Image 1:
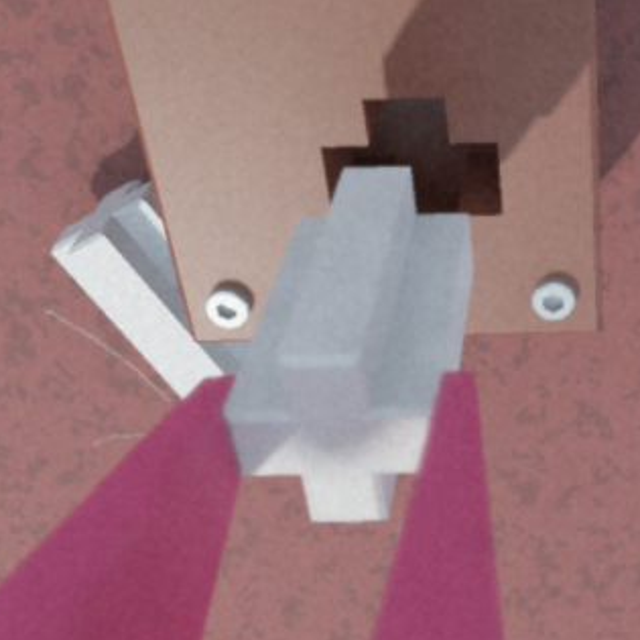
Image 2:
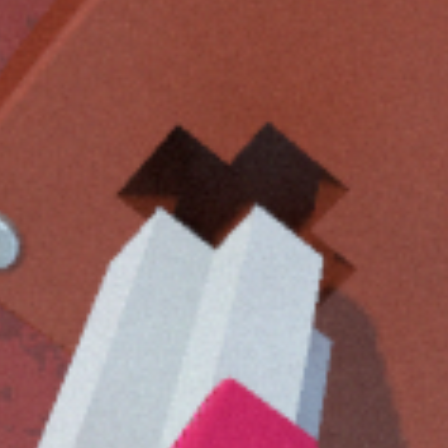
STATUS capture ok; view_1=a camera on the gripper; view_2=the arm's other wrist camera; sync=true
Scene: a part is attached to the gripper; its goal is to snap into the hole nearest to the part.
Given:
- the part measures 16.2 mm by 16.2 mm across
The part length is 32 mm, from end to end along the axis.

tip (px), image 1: (388, 241)
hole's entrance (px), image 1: (413, 181)
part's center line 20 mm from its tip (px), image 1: (357, 357)
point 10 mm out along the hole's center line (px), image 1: (402, 227)
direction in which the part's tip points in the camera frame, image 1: [0.00, -0.60, 0.80]
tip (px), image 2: (223, 299)
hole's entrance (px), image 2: (237, 232)
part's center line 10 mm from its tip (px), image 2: (205, 370)
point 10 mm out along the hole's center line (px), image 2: (221, 293)
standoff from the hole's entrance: 12.5 mm
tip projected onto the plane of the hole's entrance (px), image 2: (244, 222)
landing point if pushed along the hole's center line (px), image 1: (403, 183)
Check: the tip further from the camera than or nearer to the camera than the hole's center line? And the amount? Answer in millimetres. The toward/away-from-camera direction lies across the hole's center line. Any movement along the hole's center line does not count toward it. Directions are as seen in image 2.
1.0 mm nearer
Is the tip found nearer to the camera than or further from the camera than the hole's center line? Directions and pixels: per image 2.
nearer
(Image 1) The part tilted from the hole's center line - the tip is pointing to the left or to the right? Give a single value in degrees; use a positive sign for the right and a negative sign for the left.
0
